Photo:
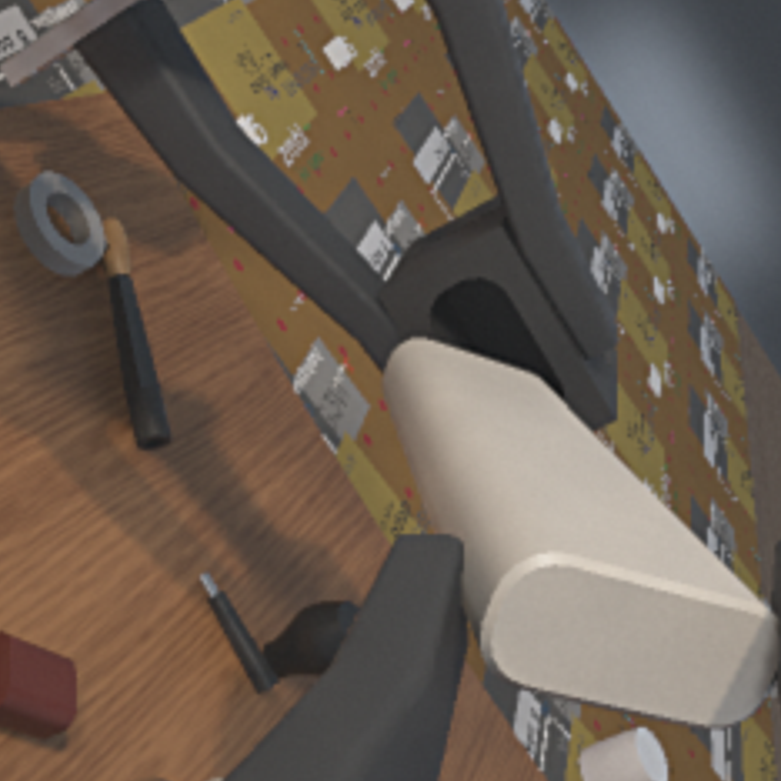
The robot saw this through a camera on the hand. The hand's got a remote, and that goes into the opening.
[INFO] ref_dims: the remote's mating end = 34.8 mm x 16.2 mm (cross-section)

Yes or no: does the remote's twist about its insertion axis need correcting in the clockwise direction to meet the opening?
Yes
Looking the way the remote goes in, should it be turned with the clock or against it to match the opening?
With it
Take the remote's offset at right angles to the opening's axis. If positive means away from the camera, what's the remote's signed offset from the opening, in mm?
+4 mm
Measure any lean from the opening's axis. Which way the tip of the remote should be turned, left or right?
It should be turned to the right.
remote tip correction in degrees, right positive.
12
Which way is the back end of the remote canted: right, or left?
It's canted right.
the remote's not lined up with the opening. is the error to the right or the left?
to the left
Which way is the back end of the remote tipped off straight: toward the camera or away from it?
The back end is tipped toward the camera.
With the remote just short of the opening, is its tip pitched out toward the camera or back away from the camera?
Back away from the camera
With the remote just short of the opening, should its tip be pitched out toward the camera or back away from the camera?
Out toward the camera
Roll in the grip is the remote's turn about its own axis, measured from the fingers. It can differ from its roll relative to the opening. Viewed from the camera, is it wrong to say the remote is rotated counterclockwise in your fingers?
Yes
